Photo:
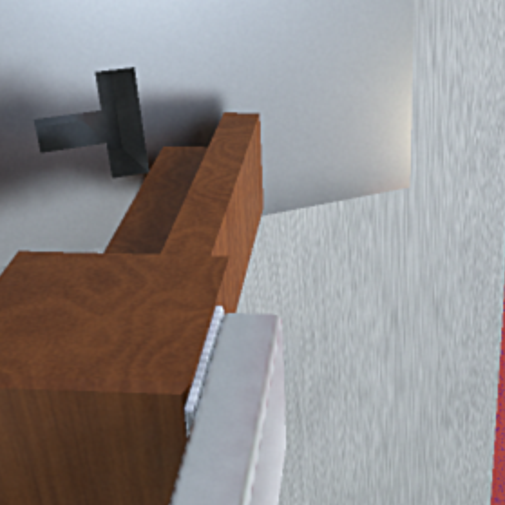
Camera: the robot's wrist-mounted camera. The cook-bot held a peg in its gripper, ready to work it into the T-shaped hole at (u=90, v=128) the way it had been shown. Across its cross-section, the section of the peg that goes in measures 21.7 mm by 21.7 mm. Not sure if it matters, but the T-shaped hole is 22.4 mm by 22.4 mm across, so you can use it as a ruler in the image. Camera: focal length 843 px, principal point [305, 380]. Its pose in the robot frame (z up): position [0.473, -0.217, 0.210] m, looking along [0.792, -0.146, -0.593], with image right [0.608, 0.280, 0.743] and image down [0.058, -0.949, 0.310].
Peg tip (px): [213, 160]
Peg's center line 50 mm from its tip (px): [167, 269]
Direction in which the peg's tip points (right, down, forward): [0.07, -0.59, 0.81]
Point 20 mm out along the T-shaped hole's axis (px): [113, 150]
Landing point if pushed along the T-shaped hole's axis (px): [204, 154]
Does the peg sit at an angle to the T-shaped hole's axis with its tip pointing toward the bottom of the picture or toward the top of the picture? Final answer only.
Up
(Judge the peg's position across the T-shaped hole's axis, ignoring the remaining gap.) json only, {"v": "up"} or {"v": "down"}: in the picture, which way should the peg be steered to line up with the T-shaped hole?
{"v": "up"}
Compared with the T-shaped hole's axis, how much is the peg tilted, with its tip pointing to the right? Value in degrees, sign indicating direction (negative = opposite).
29
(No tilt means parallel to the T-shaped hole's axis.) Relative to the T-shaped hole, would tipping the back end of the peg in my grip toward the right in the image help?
Yes
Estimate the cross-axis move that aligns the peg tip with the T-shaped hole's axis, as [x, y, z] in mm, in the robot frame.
[-24.3, -2.5, -9.7]
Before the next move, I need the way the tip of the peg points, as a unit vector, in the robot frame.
[0.65, 0.46, -0.61]
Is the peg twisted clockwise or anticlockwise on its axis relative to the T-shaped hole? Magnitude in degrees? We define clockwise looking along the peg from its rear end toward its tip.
Clockwise, 1 degree
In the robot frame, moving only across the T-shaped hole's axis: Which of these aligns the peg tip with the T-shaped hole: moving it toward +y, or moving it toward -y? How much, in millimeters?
-y, 2.5 mm
